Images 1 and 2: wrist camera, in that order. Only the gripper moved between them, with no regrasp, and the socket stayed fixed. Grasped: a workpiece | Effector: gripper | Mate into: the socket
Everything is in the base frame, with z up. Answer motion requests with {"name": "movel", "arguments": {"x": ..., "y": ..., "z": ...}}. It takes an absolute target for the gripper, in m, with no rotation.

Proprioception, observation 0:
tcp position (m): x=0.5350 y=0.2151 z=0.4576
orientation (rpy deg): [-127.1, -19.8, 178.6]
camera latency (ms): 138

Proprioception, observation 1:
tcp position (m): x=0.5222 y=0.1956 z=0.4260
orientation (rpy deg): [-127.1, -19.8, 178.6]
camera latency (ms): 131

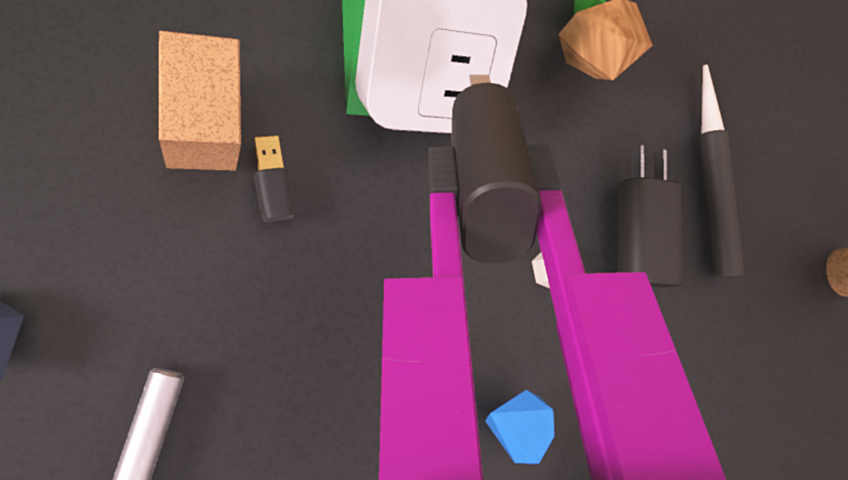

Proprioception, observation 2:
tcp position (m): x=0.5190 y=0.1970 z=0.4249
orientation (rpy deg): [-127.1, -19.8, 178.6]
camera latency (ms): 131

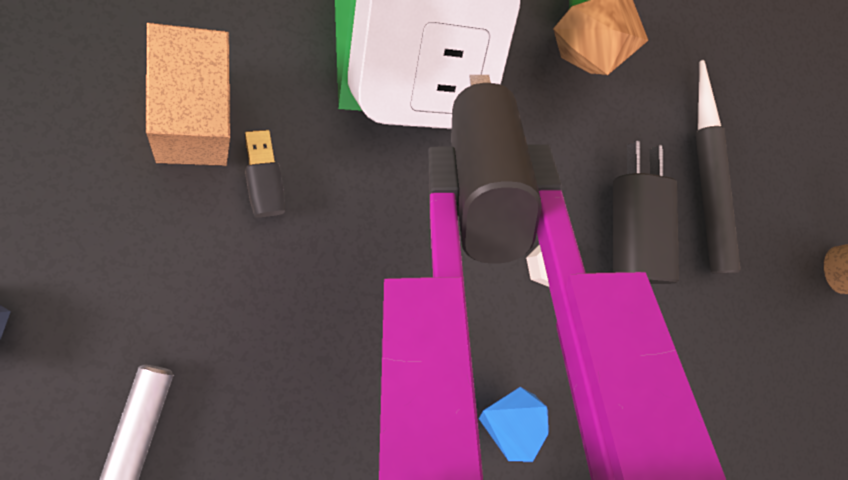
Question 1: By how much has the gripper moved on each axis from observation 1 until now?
x=-0.0032 y=0.0014 z=-0.0011
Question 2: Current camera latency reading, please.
131 ms
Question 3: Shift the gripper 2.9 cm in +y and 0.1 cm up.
{"name": "movel", "arguments": {"x": 0.5190, "y": 0.2260, "z": 0.4259}}
